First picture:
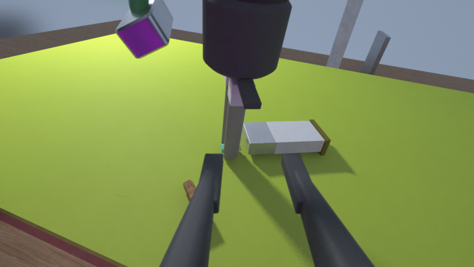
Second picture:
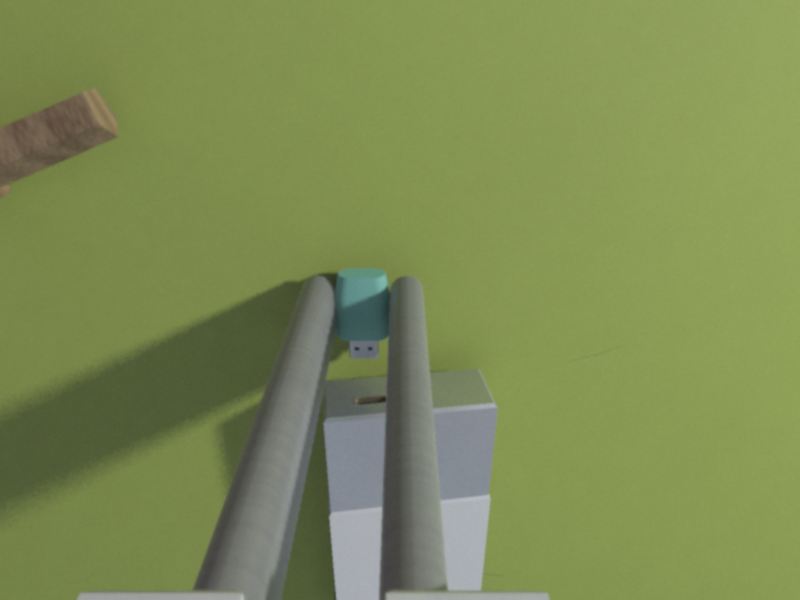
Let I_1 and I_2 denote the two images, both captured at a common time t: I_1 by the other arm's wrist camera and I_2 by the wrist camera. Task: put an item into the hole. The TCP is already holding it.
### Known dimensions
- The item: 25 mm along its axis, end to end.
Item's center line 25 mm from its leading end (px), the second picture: (361, 274)
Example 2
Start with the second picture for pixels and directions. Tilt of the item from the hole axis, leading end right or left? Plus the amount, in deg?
0°
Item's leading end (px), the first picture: (240, 147)
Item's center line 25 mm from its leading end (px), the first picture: (221, 148)
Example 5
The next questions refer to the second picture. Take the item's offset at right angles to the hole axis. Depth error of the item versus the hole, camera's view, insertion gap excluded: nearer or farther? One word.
farther
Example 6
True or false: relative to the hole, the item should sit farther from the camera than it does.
False
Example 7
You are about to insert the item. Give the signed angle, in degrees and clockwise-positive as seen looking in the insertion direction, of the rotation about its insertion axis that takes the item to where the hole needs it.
-8°
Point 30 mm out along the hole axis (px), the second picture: (369, 301)
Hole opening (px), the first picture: (247, 141)
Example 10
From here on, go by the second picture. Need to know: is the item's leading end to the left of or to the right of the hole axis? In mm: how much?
Left, 1.8 mm
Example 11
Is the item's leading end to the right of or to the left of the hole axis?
Left
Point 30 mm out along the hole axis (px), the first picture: (224, 142)
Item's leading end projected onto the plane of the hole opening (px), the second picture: (364, 380)
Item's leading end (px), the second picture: (364, 356)
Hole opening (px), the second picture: (372, 400)
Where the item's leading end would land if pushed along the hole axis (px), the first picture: (246, 147)
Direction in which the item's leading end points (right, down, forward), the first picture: [0.99, -0.04, 0.17]
